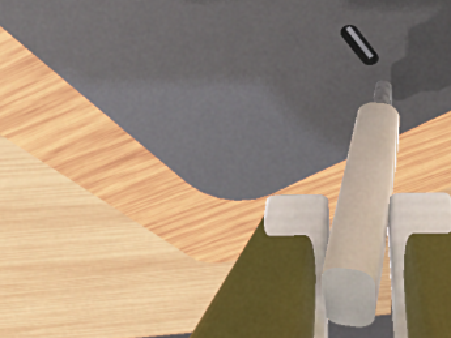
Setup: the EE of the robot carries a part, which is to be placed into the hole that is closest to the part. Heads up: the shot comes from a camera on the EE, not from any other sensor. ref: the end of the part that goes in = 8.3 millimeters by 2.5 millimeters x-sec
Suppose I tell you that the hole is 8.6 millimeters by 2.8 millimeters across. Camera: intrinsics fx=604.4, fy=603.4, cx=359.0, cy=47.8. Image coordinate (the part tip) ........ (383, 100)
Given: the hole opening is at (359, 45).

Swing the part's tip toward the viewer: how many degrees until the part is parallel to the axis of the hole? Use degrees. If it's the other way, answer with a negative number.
3
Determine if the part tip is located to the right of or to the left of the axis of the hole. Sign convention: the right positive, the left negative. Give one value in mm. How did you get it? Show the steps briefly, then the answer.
Tip at (383, 100), hole at (359, 45)
Gap along the axis ≈ 3.2 mm
Pushed straight in, it lands at (382, 87)
Its miss has a component of 20.9 px to the right
Scale that way ≈ 6.32 px/mm
Offset = 20.9 / 6.32 = 3.3 mm
Final answer: 3.3
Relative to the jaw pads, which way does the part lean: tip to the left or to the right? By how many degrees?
Right, 9 deg
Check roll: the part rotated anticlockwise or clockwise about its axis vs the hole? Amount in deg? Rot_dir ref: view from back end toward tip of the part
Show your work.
Across its tip, its midline runs from (375, 99) to (391, 101)
Matched to the hole, that would run from (376, 103) to (390, 97)
So it's rolled about 32° clockwise
Final answer: Clockwise, 32 deg
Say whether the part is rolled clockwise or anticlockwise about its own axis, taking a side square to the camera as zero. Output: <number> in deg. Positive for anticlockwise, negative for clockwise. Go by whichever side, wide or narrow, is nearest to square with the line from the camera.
7
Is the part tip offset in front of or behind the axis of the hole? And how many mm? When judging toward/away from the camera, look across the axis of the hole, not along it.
Behind, 8.6 mm
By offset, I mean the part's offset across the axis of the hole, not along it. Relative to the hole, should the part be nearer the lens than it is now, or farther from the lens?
Nearer
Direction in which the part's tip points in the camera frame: [0.14, -0.53, 0.83]
